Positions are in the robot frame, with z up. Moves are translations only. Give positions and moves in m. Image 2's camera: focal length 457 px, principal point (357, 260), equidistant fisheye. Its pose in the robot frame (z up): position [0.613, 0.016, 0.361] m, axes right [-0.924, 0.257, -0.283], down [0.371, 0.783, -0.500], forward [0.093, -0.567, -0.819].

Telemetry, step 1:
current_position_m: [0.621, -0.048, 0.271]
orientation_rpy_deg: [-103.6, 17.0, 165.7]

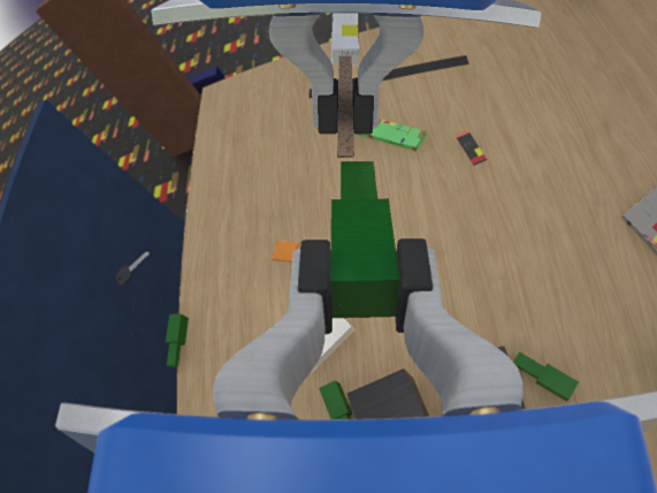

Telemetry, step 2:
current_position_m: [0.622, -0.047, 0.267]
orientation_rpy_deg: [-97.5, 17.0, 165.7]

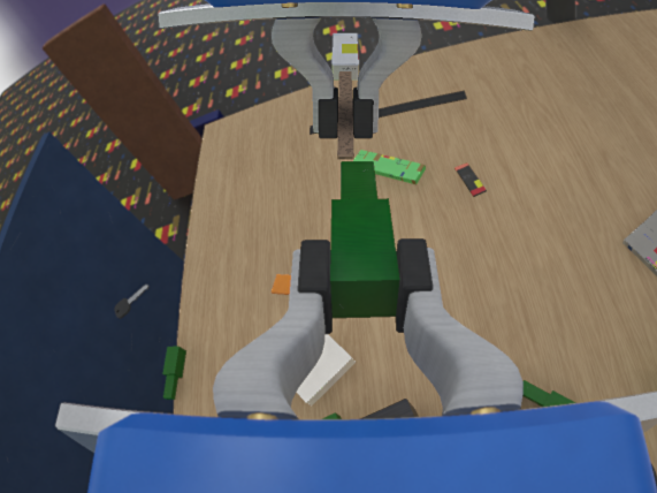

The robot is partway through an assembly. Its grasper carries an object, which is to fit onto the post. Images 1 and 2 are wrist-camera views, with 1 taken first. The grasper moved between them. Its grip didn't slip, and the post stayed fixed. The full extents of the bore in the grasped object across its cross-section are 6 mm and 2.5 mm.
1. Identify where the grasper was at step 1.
[0.621, -0.048, 0.271]
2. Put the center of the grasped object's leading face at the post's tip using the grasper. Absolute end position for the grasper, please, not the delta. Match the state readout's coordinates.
[0.624, -0.054, 0.268]
